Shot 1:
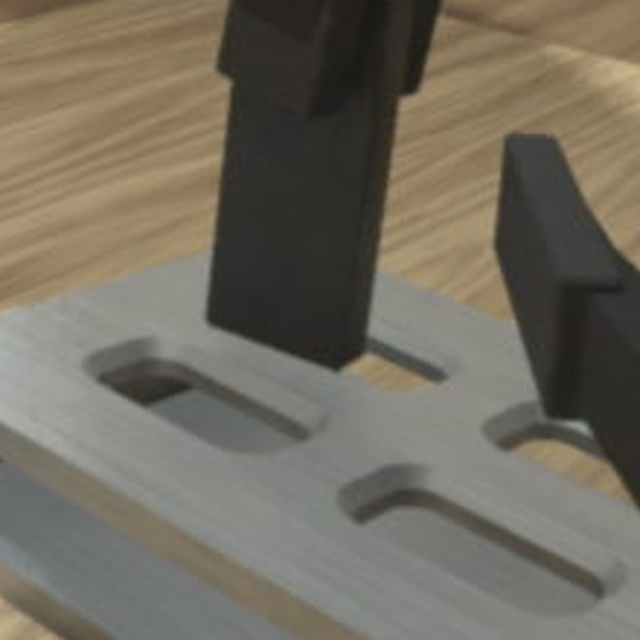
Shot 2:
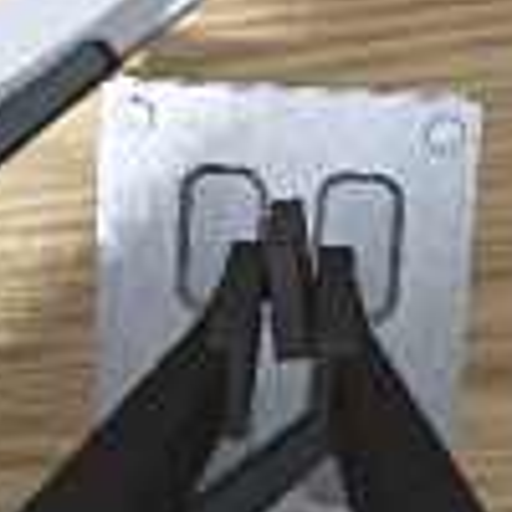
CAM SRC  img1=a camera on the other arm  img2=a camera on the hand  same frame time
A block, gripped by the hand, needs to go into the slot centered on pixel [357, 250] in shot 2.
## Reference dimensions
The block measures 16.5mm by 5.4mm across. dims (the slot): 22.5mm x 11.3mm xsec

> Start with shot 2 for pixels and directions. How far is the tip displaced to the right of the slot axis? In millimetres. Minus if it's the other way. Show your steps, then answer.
Tip at (293, 247), slot at (357, 250)
Gap along the axis ≈ 1.9 mm
Pushed straight in, it lands at (293, 245)
Its miss has a component of 63.2 px to the left
Scale that way ≈ 6.07 px/mm
Offset = 63.2 / 6.07 = 10.4 mm
Answer: -10.4
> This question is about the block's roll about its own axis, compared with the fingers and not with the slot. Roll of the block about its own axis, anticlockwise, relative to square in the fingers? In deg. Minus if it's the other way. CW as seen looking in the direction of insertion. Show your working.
Across its tip, its midline runs from (280, 249) to (307, 246)
Square in the fingers, that would run from (279, 247) to (307, 248)
So it's rolled about 11° anticlockwise
Answer: +11
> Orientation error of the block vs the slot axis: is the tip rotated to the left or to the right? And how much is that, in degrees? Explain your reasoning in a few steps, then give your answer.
Tip at (293, 247)
30 mm back along its center line: (289, 286)
If it were straight, that would be at (287, 286)
The difference has a component of 1.1 px to the right
At about 7.07 px/mm, that's 1.1 / 7.07 = 0.2 mm
Its tail end leans asin(0.2 / 30) = 0° that way
Answer: 0°
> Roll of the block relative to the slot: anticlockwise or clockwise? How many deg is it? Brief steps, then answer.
Across its tip, its midline runs from (280, 249) to (307, 246)
Matched to the slot, that would run from (279, 247) to (307, 248)
So it's rolled about 11° anticlockwise
Answer: anticlockwise, 11°
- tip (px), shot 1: (282, 344)
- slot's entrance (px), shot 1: (346, 337)
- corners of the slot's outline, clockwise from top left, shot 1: (234, 313), (301, 290), (461, 362), (395, 390)
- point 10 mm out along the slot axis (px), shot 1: (357, 251)
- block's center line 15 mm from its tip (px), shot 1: (299, 209)
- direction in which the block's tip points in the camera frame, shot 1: [-0.10, 0.95, 0.29]
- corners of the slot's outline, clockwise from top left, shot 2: (326, 181), (395, 185), (386, 319), (318, 315)
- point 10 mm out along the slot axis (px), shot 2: (358, 262)
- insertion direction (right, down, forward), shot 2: [0.04, -0.16, 0.99]
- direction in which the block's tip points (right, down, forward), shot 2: [0.04, -0.16, 0.99]
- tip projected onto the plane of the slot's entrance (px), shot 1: (280, 361)
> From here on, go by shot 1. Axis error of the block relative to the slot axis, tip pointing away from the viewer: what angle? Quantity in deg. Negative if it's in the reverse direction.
0
